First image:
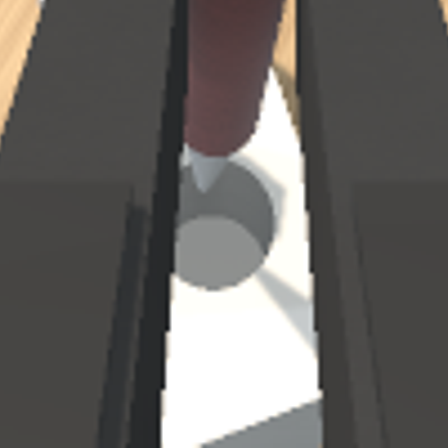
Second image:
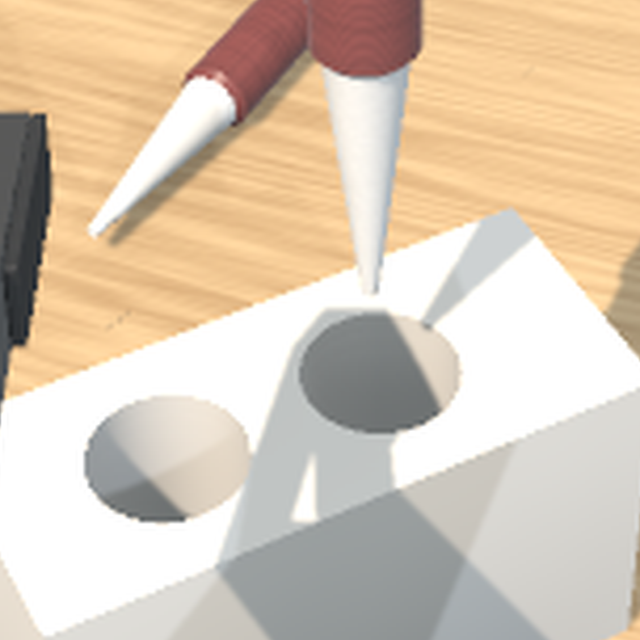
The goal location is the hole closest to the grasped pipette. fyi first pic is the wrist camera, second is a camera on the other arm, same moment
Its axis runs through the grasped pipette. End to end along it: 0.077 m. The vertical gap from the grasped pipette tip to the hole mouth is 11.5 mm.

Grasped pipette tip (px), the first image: [203, 185]
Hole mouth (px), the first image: [213, 223]
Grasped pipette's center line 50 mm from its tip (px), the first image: [229, 26]
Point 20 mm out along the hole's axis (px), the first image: [215, 173]
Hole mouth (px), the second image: [380, 371]
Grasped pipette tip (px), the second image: [370, 290]
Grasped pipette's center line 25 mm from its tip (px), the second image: [365, 52]
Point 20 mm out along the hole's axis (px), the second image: [379, 205]
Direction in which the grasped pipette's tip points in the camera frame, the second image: [0.02, 0.75, 0.66]
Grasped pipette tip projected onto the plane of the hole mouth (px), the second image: [371, 384]
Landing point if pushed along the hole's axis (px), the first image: [202, 213]

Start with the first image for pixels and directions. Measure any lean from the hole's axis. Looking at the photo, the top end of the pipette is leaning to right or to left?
right

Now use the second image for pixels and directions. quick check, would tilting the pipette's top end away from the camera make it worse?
yes

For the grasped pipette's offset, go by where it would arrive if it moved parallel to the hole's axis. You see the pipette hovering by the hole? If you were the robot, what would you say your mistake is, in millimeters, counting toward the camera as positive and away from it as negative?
+1.4 mm

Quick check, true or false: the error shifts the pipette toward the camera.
True
